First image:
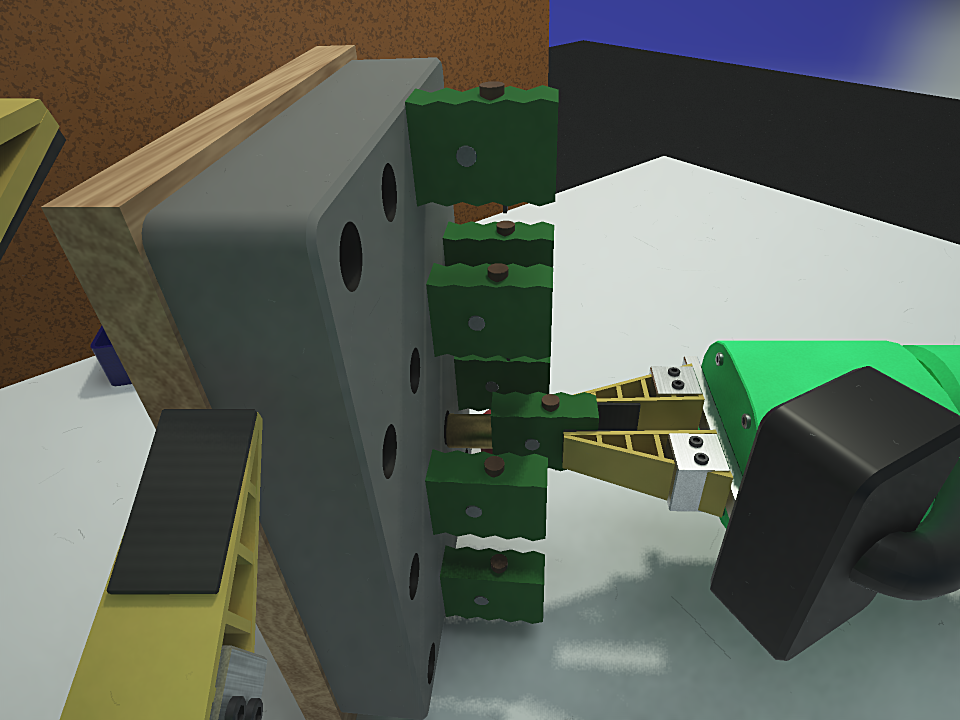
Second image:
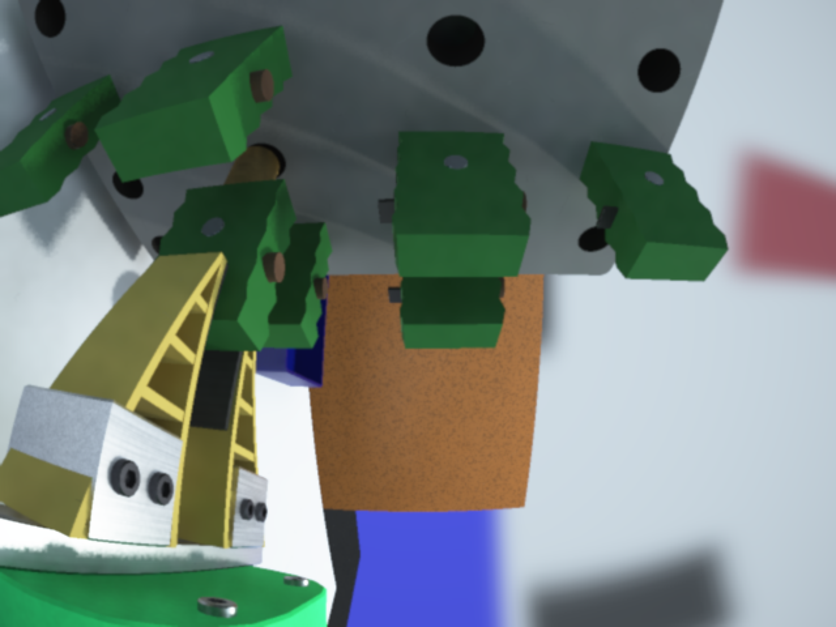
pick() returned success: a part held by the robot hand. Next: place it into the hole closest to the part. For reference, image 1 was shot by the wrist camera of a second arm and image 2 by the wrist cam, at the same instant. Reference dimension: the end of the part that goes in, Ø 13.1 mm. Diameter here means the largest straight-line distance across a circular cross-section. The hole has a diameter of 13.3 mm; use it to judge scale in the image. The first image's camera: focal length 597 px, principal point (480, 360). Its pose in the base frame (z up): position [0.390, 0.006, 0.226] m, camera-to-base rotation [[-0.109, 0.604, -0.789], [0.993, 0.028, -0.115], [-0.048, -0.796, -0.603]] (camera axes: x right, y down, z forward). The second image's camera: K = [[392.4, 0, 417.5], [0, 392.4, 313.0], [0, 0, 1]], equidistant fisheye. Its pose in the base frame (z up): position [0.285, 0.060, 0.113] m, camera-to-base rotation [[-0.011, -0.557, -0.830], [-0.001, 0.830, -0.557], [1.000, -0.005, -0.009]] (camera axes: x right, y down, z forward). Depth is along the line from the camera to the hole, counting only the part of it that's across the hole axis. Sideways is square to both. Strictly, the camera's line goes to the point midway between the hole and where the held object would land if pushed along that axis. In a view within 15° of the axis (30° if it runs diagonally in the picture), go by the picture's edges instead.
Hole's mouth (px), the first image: (447, 427)
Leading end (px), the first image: (448, 430)
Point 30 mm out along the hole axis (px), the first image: (525, 430)
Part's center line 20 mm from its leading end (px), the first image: (500, 431)
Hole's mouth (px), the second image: (264, 162)
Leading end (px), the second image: (258, 163)
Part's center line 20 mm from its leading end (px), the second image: (237, 211)
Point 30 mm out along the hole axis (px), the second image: (230, 235)
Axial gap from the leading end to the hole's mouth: 0 mm
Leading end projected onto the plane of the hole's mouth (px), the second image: (258, 162)
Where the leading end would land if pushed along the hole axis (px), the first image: (447, 430)
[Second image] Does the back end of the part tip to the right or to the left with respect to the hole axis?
Right
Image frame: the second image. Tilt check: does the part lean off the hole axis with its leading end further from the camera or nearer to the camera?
Nearer
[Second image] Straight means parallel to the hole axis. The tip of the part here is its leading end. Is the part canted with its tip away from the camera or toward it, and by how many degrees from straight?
Tip toward the camera, 2°
